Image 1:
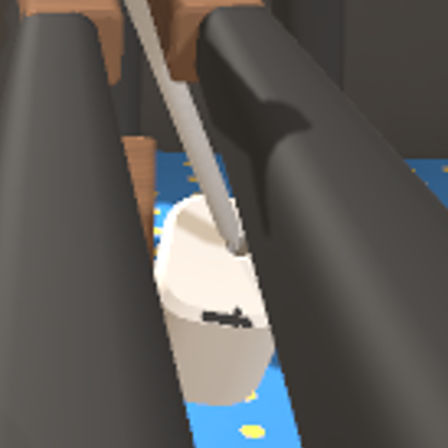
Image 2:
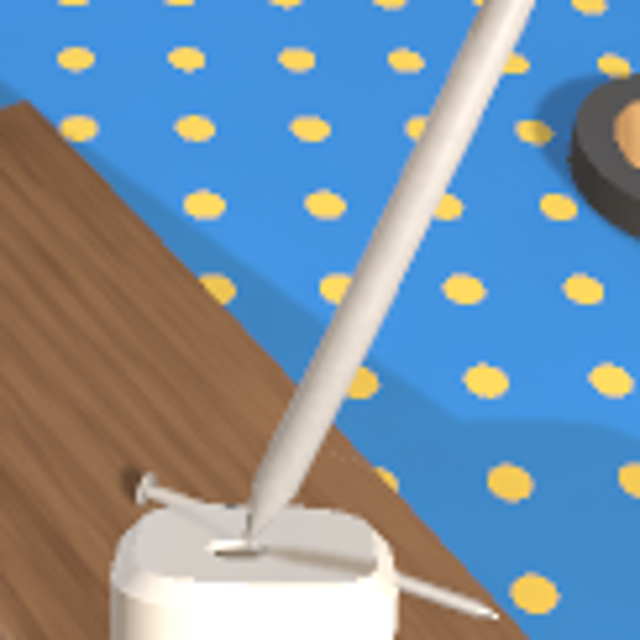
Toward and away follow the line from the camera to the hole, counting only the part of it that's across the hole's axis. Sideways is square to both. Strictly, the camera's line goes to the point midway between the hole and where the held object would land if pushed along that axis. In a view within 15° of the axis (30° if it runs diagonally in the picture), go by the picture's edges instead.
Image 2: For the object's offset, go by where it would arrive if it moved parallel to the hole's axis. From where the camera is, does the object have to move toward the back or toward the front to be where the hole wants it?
front

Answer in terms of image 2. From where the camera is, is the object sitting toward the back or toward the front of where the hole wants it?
back

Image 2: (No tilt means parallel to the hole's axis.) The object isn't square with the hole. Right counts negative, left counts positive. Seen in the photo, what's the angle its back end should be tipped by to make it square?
22.9°

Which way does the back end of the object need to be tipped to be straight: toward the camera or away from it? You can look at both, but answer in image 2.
The back end needs to be tipped away from the camera.

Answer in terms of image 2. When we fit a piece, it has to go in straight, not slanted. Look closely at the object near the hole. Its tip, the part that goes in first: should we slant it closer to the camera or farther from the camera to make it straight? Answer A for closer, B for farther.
A

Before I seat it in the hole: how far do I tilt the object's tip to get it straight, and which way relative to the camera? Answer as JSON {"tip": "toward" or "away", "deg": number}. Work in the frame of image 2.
{"tip": "toward", "deg": 5.3}
